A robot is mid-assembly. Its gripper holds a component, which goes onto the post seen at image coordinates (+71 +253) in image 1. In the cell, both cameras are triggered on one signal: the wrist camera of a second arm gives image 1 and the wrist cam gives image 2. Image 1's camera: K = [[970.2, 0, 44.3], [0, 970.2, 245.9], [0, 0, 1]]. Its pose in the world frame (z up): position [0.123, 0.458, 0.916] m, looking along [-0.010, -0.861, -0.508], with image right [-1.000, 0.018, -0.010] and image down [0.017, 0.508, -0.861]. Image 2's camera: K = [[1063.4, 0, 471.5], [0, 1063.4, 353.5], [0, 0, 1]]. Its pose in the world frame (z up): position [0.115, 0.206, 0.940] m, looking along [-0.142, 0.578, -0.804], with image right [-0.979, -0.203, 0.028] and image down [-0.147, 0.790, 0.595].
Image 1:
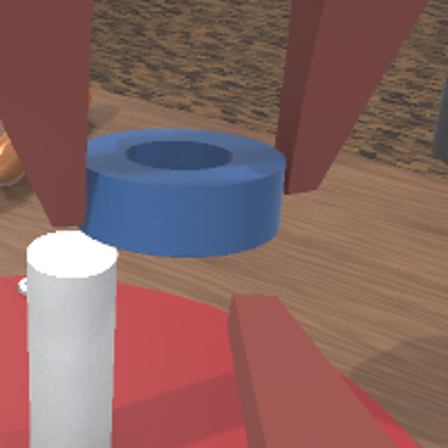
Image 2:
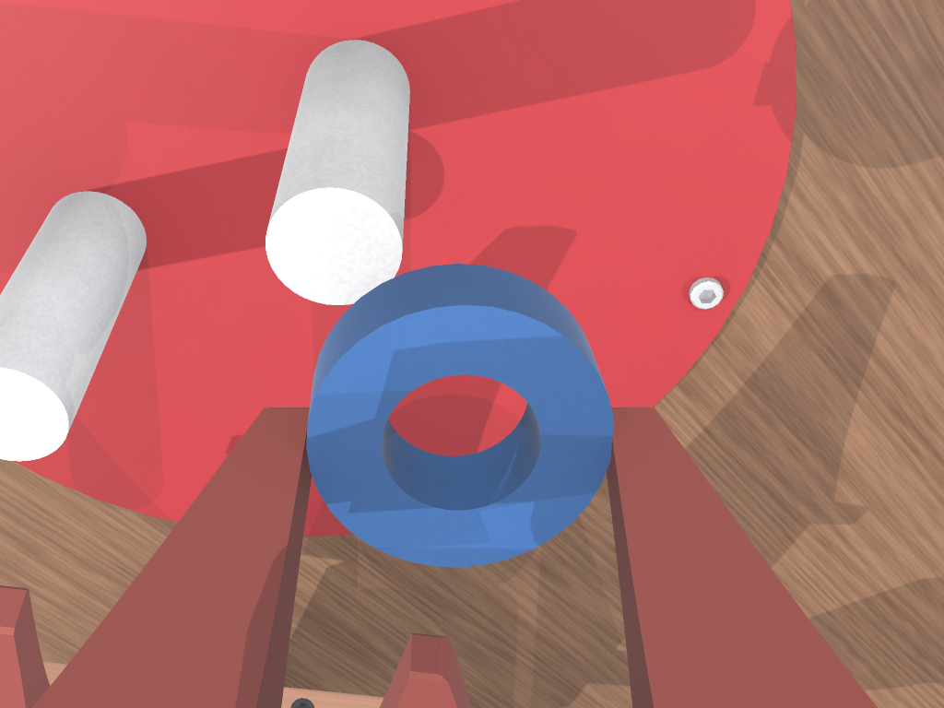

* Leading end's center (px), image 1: (175, 220)
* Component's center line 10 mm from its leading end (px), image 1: (177, 170)
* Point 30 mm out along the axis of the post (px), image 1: (72, 120)
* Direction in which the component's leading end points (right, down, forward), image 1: [0.00, 0.93, 0.36]
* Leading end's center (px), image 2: (455, 394)
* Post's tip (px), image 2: (334, 248)
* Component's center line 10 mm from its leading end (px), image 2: (460, 432)
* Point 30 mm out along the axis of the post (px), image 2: (314, 381)
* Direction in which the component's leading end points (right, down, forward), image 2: [-0.07, -0.46, 0.89]
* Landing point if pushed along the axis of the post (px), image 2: (454, 335)
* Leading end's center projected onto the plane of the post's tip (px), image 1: (171, 281)

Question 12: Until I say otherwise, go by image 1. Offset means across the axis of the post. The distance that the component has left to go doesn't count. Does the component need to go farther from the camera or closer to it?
Farther from the camera, by 9.5 mm.

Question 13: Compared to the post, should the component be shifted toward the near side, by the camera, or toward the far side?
Toward the far side, 9.5 mm.

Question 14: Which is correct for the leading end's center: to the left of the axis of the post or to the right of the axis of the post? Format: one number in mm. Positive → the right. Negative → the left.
20.4

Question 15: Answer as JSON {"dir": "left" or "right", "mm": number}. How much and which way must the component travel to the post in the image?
{"dir": "left", "mm": 20.4}

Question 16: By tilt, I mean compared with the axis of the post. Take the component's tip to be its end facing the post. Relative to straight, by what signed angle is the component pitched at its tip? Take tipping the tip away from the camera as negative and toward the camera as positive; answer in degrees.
+9°

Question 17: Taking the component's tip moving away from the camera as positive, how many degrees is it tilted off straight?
-9°
